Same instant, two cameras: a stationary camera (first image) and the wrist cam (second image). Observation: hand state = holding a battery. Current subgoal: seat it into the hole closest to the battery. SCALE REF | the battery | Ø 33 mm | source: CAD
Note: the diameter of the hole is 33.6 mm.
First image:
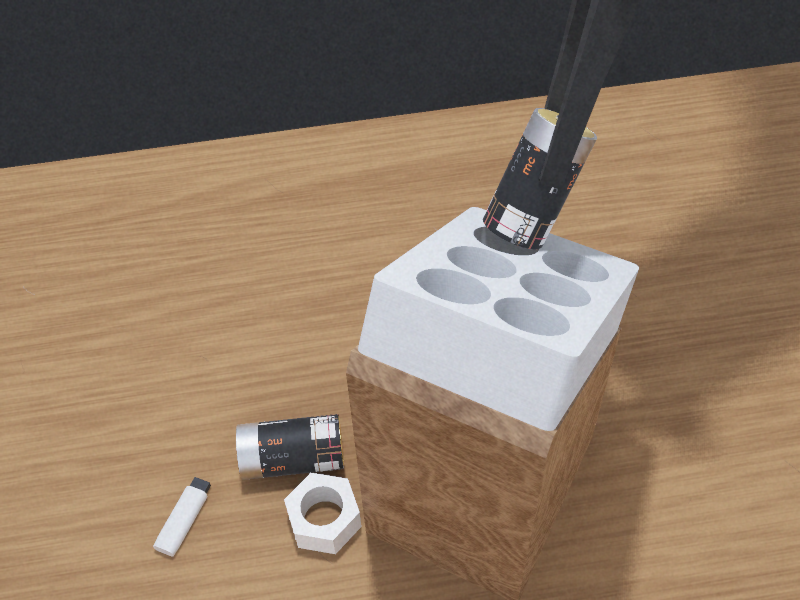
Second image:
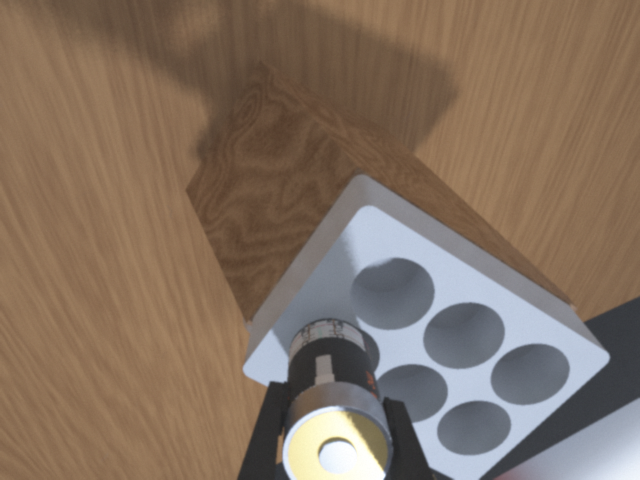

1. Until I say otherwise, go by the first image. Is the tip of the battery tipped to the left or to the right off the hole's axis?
Left
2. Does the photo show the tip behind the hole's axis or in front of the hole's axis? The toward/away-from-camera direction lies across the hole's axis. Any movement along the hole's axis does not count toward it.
Behind
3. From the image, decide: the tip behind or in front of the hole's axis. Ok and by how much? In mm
Behind, 5.8 mm
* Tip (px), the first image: (512, 232)
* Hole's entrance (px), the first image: (506, 240)
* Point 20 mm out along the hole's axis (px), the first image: (516, 203)
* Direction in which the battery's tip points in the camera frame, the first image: [-0.38, 0.83, 0.40]
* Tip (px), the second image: (328, 354)
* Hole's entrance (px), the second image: (340, 357)
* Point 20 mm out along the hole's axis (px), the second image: (342, 391)
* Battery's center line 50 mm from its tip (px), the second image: (335, 431)
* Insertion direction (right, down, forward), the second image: [0.00, -0.42, 0.91]
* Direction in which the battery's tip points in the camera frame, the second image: [-0.03, -0.26, 0.97]
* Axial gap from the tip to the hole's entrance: 2.7 mm
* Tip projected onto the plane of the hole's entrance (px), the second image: (328, 350)
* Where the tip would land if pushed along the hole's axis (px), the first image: (510, 237)
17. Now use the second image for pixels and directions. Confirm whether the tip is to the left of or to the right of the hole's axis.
Left
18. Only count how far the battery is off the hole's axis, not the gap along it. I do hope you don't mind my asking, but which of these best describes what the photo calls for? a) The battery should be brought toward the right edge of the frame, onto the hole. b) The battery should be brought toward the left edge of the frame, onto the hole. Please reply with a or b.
a
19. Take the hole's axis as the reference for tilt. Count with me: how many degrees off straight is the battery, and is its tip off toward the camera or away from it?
10 degrees, away from the camera.
